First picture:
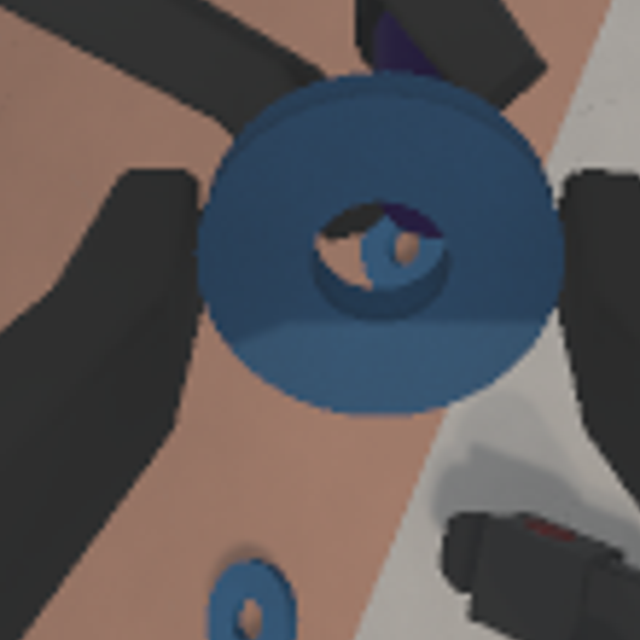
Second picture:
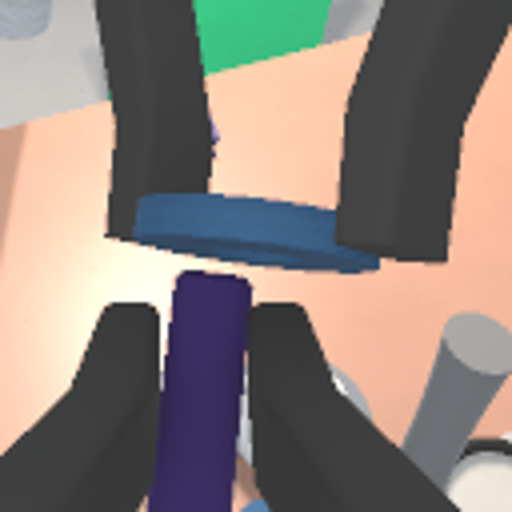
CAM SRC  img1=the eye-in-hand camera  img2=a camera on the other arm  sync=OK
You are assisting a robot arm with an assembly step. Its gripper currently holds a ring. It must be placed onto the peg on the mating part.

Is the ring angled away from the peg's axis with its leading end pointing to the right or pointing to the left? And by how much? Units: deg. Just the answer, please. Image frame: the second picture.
0°
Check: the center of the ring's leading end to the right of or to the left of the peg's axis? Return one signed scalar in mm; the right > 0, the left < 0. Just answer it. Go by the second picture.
5.6
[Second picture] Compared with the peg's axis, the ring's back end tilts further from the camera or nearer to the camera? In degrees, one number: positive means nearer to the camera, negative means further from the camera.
1
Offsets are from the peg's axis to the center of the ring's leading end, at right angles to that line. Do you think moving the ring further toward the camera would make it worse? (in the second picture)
Yes
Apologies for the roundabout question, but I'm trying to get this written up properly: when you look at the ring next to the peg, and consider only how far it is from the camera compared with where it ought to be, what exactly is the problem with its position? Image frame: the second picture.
It's too close to the camera
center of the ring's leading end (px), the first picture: (380,231)
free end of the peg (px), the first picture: (434,195)
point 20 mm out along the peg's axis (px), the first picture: (446,318)
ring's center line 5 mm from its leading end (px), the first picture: (380,260)
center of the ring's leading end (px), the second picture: (255,255)
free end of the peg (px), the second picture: (214,274)
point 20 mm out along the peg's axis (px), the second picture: (229,141)
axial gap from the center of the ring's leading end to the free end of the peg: 3.1 mm
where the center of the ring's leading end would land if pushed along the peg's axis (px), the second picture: (252,278)
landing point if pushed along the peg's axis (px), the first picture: (380,214)
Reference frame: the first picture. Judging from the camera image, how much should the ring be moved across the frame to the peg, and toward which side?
5.6 mm toward the right
